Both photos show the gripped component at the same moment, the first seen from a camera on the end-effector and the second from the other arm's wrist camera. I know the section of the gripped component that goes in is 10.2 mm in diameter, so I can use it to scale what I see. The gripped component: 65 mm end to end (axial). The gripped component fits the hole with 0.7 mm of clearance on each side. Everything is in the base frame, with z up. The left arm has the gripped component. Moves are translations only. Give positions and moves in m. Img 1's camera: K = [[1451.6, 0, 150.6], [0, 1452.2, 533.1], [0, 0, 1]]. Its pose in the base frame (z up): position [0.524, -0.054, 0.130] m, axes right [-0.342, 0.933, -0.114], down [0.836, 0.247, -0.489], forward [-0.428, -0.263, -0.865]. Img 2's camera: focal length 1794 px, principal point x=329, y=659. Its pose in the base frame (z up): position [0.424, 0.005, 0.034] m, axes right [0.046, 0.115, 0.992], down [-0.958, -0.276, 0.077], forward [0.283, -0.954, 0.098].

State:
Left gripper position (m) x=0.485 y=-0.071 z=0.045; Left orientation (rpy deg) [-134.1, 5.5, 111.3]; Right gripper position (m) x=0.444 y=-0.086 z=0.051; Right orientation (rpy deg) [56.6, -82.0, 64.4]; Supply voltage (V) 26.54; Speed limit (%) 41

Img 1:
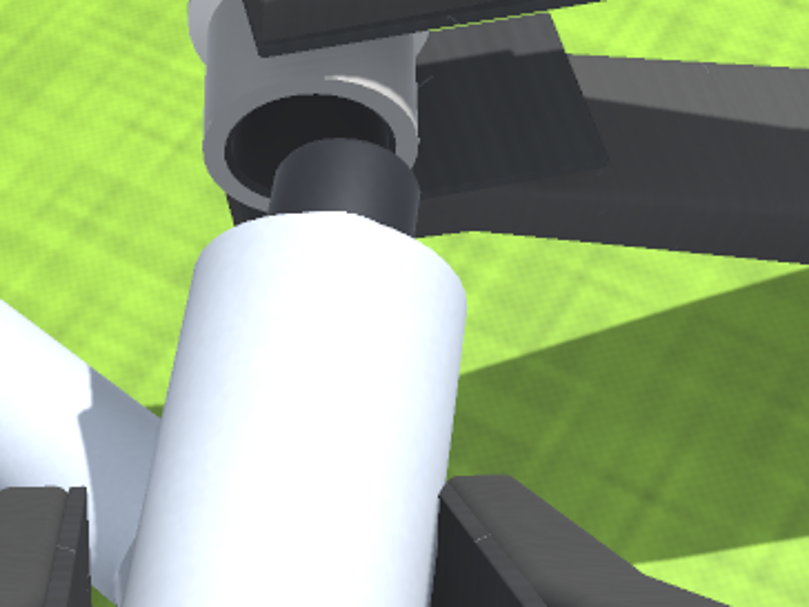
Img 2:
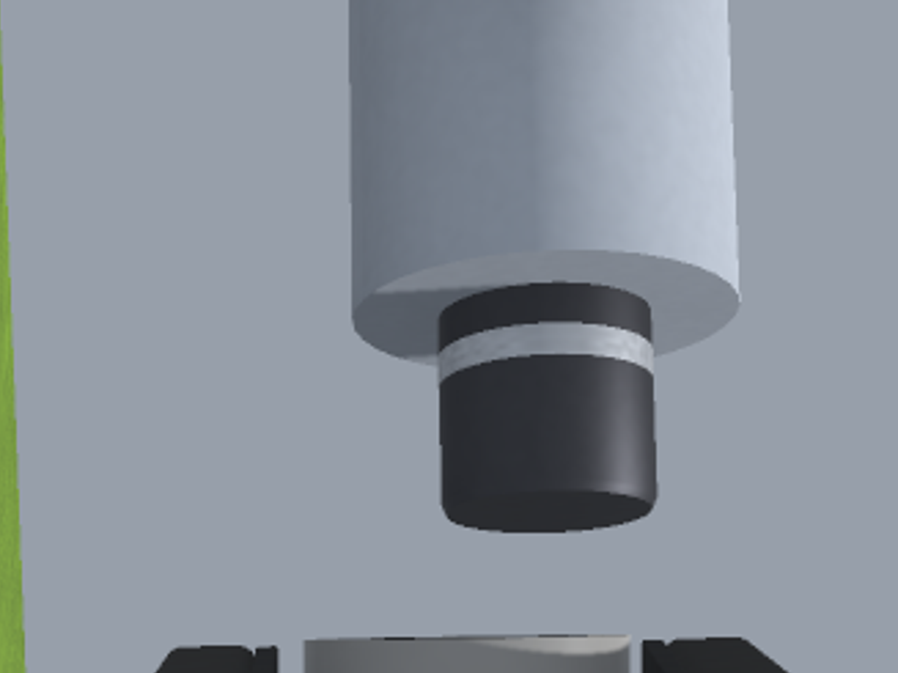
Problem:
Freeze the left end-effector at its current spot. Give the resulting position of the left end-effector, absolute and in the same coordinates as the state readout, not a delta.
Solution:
x=0.485 y=-0.071 z=0.045
